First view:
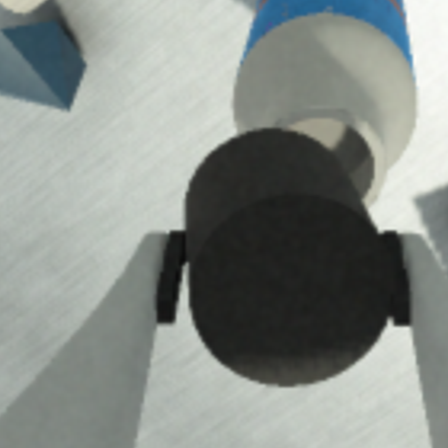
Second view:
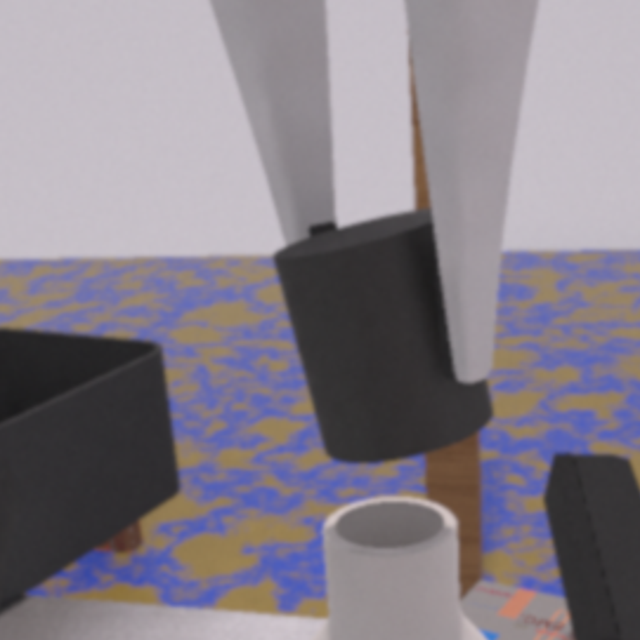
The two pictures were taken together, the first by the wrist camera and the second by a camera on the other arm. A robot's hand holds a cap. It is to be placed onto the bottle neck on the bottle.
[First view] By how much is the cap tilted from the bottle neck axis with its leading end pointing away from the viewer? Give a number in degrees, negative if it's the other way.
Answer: 7

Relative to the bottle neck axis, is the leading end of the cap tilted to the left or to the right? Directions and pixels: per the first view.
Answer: Left
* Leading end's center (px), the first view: [270, 211]
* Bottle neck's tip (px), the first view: [320, 168]
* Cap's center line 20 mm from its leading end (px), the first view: [283, 259]
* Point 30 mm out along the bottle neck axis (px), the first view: [315, 250]
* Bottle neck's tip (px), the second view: [389, 523]
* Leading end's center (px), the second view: [408, 431]
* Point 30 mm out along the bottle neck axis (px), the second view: [380, 351]
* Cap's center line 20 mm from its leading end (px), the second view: [378, 307]
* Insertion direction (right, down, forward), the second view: [0.08, 0.92, 0.39]
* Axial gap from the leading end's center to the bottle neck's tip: 0.019 m
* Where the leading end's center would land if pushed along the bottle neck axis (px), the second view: [413, 539]
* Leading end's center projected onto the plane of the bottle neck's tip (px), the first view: [277, 163]

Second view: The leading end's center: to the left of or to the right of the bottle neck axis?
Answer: Right

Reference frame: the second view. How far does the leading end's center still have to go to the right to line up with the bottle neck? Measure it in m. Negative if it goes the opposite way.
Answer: -0.004
